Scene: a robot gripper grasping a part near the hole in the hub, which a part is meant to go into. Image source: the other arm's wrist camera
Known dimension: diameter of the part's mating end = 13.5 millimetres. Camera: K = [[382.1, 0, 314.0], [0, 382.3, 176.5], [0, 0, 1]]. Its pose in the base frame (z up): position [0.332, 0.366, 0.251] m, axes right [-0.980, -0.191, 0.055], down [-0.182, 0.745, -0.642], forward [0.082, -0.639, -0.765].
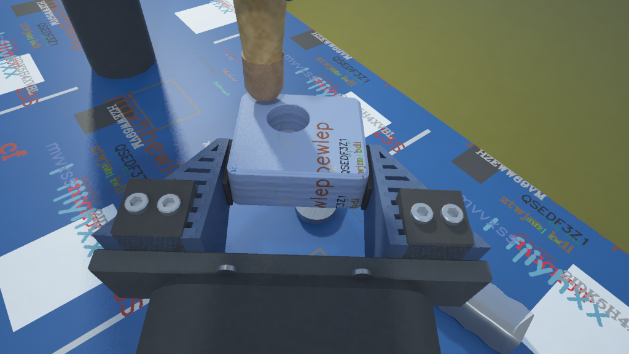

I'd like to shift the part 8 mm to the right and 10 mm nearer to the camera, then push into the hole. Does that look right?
Yes. It's already straight, so go ahead.
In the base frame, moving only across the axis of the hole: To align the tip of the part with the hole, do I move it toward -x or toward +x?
-x
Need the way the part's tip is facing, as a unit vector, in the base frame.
[0.00, 0.02, -1.00]
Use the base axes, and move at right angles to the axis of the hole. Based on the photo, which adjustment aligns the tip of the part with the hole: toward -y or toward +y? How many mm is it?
+y, 8 mm
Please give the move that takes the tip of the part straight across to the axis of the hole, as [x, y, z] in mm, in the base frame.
[-10.4, 7.7, 0.2]
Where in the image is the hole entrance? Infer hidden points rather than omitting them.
(288, 117)
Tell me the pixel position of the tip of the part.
(264, 92)
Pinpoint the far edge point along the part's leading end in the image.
(264, 83)
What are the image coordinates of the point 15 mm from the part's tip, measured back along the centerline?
(262, 53)
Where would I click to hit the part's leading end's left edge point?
(249, 92)
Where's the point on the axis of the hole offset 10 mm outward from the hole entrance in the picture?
(288, 93)
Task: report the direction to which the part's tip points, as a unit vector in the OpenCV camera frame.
[-0.06, 0.66, 0.75]
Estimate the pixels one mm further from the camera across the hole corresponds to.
1.9
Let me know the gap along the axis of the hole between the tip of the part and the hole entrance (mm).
3 mm
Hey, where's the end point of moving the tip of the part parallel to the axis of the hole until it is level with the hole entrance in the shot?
(265, 98)
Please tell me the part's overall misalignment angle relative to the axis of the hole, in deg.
0°
